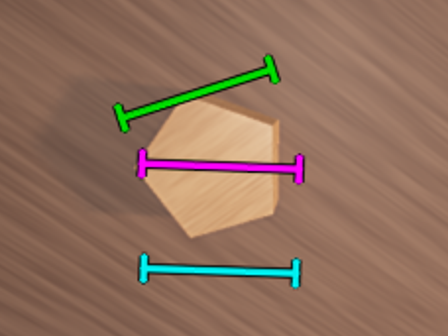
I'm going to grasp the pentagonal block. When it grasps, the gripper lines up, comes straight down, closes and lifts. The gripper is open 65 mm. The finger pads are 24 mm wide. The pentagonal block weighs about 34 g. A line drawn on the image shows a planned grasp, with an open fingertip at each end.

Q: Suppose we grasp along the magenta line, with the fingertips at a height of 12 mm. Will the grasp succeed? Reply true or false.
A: true
